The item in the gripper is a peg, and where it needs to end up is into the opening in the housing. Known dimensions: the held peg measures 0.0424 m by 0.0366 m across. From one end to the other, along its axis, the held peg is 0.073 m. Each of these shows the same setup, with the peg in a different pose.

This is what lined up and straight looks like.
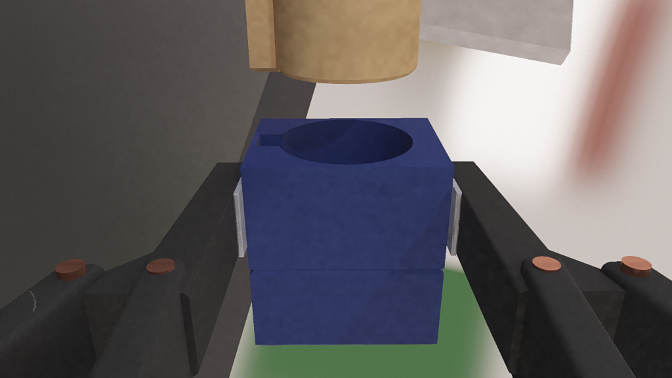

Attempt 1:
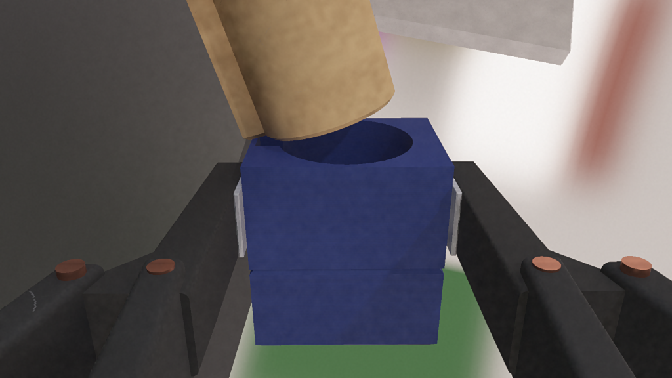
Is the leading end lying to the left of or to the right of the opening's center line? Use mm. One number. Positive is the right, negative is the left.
-4
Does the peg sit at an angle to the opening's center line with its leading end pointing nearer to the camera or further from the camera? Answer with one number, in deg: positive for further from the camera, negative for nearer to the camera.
-1
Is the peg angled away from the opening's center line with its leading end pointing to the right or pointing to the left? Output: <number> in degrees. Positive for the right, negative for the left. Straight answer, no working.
+18
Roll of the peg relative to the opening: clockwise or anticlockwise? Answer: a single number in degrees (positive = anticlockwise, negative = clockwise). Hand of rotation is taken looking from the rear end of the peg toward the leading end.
-8
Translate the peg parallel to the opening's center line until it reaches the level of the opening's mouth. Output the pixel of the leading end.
[330, 139]
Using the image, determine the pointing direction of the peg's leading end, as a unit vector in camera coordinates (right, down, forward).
[0.31, 0.87, 0.38]

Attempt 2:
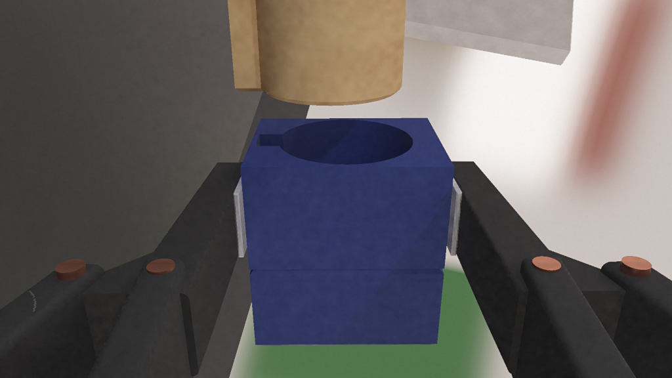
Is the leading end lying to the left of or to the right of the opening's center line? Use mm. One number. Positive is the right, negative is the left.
-4
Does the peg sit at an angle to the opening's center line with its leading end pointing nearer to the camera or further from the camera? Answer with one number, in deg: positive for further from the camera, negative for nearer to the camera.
0
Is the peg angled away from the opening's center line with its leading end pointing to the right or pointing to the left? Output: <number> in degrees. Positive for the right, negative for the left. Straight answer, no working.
0
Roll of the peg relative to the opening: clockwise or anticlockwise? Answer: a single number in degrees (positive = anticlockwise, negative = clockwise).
0
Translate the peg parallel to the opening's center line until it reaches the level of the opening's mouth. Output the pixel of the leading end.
[331, 141]
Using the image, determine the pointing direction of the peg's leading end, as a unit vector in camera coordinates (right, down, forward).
[0.00, 0.91, 0.42]
